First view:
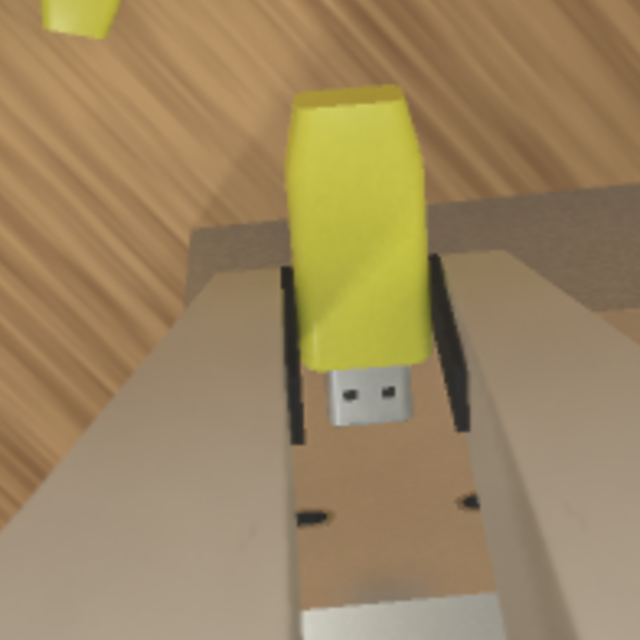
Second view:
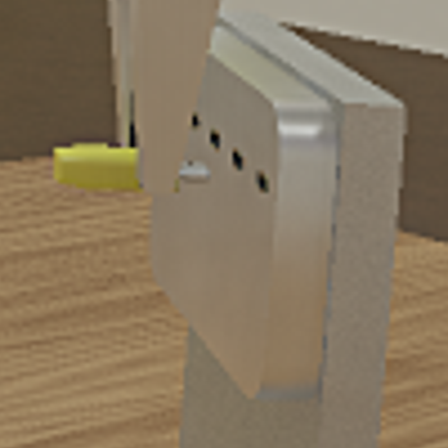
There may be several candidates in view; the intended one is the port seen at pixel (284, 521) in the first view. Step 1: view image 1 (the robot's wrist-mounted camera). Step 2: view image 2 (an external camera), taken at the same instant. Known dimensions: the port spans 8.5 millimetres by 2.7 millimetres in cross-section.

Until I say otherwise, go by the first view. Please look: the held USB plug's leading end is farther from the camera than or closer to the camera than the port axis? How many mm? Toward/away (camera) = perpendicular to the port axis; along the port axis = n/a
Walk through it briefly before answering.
The first view: leading end at (370, 419), port at (284, 521)
The second view: leading end at (206, 172), port at (262, 182)
Let g be the gap along the axis, d the offset away from the first view's camera, and s the offset to the right in the first view
s ≈ 9.4 mm
In the first view it looks 8.8 mm out along the axis: 0.89 g + 0.46 d - 0.01 s = 8.8
In the second view it looks -1.7 mm across the axis (down is positive): 0.98 d - 0.2 s = -1.7
Solving: g = 9.9 mm, d = 0.2 mm
=> 0.2 mm farther
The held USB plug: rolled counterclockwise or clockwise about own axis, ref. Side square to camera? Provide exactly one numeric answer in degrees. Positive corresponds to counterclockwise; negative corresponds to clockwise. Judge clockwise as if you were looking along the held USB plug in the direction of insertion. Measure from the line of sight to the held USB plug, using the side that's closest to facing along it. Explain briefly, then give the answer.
Across its leading end, its midline runs from (328, 423) to (413, 416)
Square to the camera, that would run from (328, 422) to (413, 417)
So it's rolled about 2° counterclockwise
=> 2
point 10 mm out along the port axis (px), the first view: (273, 429)
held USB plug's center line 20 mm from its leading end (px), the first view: (357, 225)
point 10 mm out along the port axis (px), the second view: (216, 180)
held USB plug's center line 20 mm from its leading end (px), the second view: (114, 168)
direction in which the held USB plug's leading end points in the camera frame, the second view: [1.00, 0.05, 0.08]
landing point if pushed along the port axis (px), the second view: (251, 174)
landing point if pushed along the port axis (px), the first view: (379, 510)
